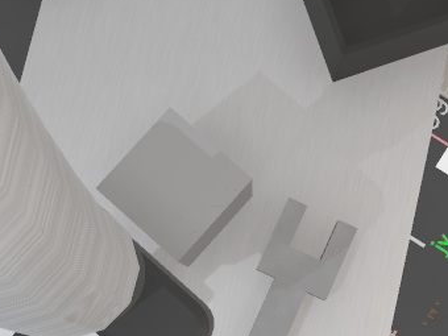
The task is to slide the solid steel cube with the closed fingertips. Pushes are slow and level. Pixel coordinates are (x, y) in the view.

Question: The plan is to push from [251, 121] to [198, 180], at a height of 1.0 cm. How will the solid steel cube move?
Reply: It slides along with almost no turn.
